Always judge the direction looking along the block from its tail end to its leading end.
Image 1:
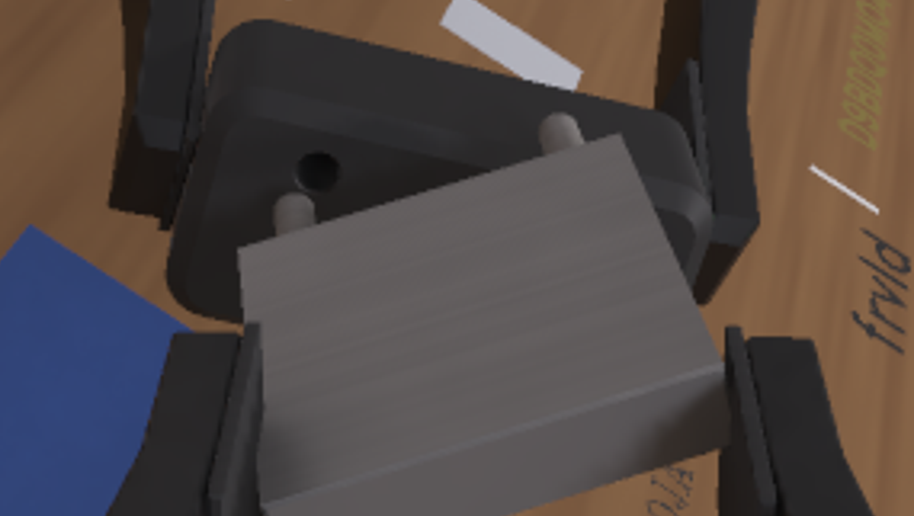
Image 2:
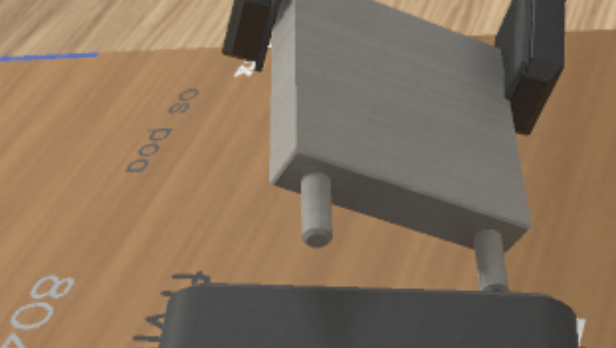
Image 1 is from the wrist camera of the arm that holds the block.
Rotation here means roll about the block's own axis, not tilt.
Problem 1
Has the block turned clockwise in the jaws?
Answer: no
